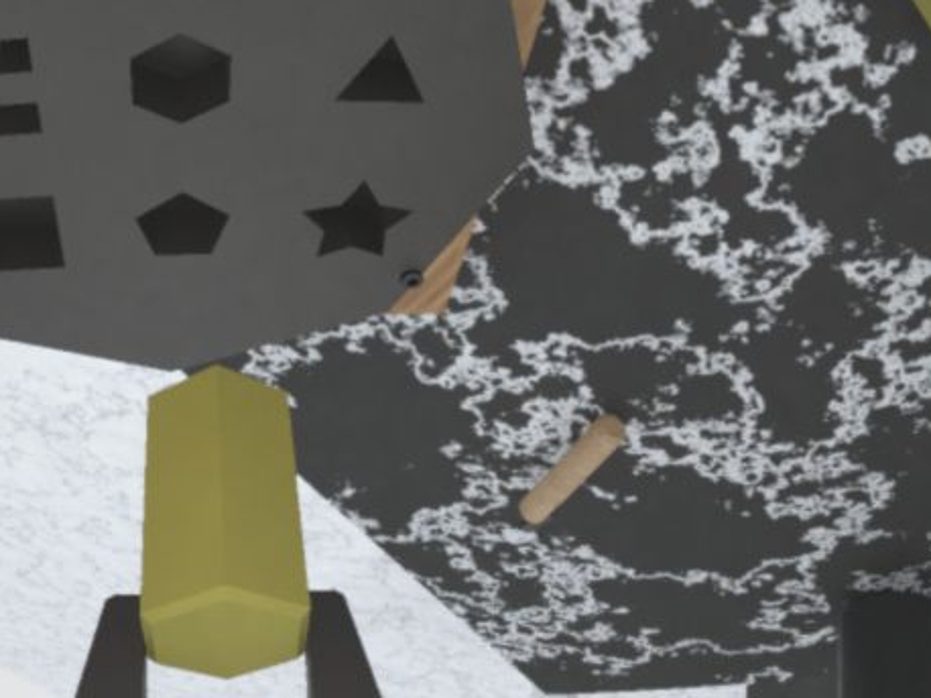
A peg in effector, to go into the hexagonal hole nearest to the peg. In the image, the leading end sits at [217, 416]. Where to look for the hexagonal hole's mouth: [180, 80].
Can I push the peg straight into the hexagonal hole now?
Not yet. Tilt the peg's tail end 11.6 degrees away from the camera, pivoting on its leading end. Shift the peg 3.3 mm left and 1.9 mm towards the camera. Then push it straight in.
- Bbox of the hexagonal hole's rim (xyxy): [129, 35, 231, 121]
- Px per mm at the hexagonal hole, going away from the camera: 3.7
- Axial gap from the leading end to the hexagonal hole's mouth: 84.6 mm
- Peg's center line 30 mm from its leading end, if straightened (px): [230, 598]
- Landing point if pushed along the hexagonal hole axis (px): [196, 86]
